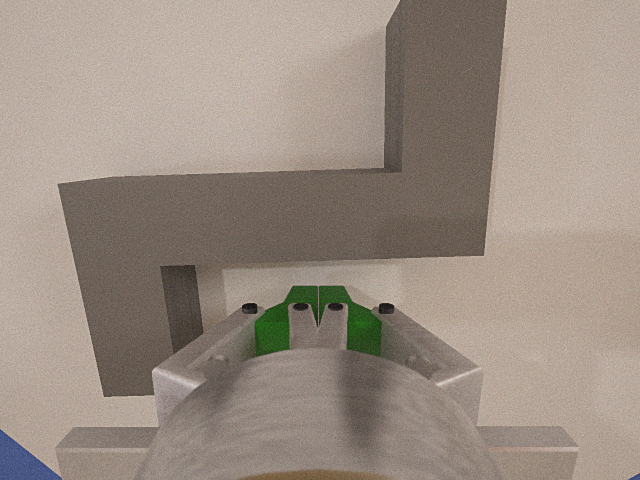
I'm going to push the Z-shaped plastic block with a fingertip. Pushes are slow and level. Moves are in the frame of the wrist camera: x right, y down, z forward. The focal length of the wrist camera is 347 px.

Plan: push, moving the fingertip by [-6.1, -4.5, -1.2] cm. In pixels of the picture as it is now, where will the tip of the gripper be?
[136, 188]

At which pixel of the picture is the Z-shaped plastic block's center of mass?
[281, 212]

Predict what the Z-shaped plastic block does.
It slides, and turns clockwise by about 25° (seen from above).

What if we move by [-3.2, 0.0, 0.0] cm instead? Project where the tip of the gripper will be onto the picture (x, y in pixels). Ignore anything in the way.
[232, 312]
